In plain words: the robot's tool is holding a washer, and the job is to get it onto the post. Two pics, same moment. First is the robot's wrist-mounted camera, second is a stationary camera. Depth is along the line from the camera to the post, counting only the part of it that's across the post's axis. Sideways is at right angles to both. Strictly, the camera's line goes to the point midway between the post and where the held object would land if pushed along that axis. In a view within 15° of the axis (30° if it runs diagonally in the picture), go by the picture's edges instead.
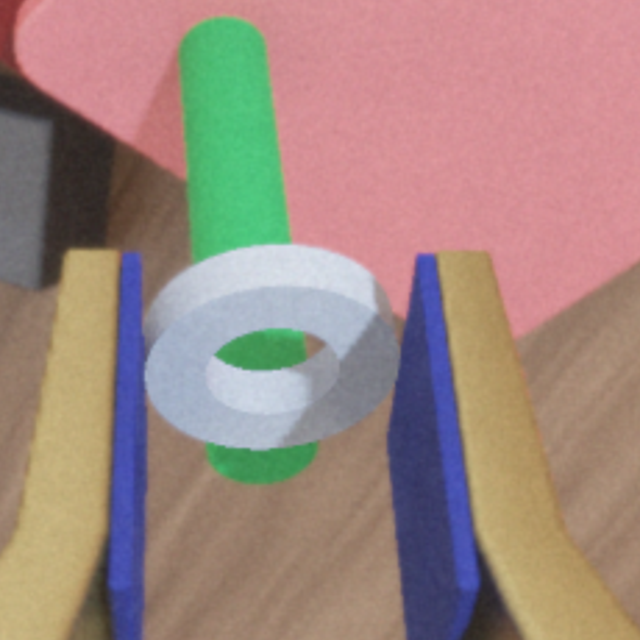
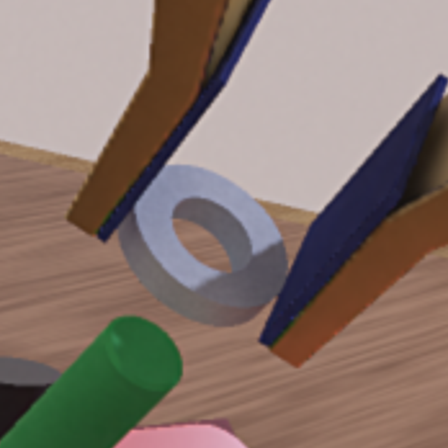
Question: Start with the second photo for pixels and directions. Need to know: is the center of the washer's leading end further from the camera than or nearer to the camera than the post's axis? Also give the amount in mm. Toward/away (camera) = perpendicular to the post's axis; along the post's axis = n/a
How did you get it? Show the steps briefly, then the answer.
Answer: The second photo: leading end at x=191, y=255, post at x=146, y=350
The first photo: leading end at x=267, y=329, post at x=263, y=456
Let g be the gap along the axis, d the offset away from the second photo's camera, and s the offset to the right in the second photo
s ≈ -3.6 mm
In the second photo it looks 11.6 mm out along the axis: 0.73 g + 0.68 d + 0.01 s = 11.6
In the first photo it looks -10.0 mm out along the axis: 0.81 g - 0.56 d + 0.17 s = -10.0
Solving: g = 0.1 mm, d = 17.0 mm
Answer: 17.0 mm further
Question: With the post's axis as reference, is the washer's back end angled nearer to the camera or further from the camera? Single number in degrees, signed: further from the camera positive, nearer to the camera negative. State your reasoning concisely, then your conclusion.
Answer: If it were straight, the washer would be seen about 50° from end-on
It's seen about 50° from end-on
Its back end leans 50 - 50 = 0°
Answer: 0
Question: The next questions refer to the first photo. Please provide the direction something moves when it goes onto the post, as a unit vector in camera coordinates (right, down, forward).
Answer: [-0.05, -0.77, 0.63]
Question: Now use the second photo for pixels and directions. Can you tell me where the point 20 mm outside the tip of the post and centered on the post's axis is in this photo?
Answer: x=243, y=249
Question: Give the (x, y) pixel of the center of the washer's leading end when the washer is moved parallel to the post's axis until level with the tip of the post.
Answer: x=191, y=256
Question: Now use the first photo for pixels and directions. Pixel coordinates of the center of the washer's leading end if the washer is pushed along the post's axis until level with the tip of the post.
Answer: x=267, y=328
